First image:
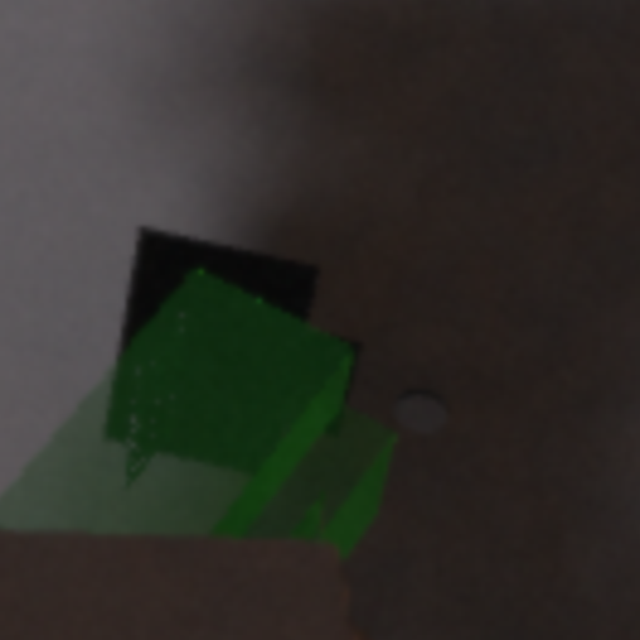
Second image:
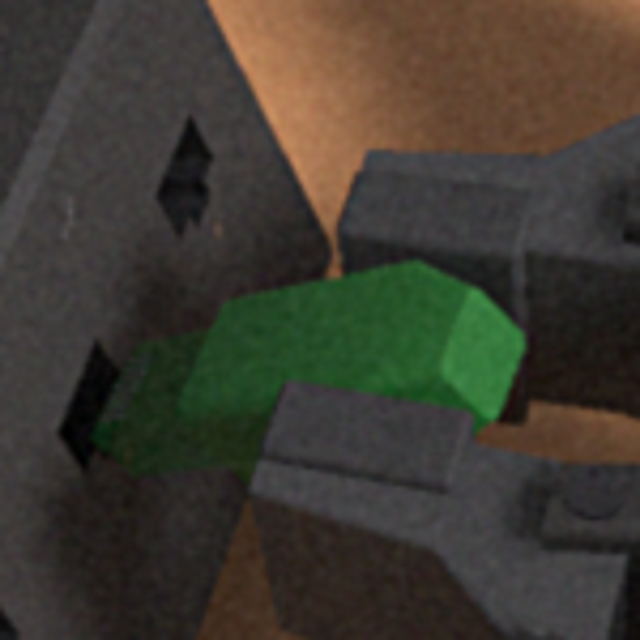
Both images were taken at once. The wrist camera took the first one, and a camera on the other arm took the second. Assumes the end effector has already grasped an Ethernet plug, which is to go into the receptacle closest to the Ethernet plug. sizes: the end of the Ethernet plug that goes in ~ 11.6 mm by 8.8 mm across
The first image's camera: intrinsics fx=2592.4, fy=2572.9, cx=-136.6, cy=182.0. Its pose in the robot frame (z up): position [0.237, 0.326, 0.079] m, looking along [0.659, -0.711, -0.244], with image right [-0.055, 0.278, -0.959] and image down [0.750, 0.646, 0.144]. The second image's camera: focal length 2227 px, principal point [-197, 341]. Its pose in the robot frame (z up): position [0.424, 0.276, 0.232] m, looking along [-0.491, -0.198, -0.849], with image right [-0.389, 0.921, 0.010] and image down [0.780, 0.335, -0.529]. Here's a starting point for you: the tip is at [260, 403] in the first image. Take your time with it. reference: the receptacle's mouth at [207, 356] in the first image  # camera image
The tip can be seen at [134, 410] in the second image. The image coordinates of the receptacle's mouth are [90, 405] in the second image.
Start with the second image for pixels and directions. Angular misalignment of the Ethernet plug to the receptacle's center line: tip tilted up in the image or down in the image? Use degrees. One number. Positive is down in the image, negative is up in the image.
+7
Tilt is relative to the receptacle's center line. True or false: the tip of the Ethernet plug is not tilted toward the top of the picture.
True
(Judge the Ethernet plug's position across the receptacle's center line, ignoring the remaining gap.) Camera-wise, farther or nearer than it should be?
Farther
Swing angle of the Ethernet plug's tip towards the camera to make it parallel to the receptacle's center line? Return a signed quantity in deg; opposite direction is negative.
+19
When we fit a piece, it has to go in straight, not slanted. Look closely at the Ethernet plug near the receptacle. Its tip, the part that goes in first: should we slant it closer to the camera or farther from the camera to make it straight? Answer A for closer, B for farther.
A
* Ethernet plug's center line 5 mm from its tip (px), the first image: [193, 488]
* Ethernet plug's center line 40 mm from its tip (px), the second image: [448, 360]
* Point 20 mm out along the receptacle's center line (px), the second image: [275, 410]
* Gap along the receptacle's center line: 3.3 mm
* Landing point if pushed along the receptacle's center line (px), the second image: [105, 409]
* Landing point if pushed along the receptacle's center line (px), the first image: [274, 346]
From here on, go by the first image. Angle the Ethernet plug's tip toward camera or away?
away
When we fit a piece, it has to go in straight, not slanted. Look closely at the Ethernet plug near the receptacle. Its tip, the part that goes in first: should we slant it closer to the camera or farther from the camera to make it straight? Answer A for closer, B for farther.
B
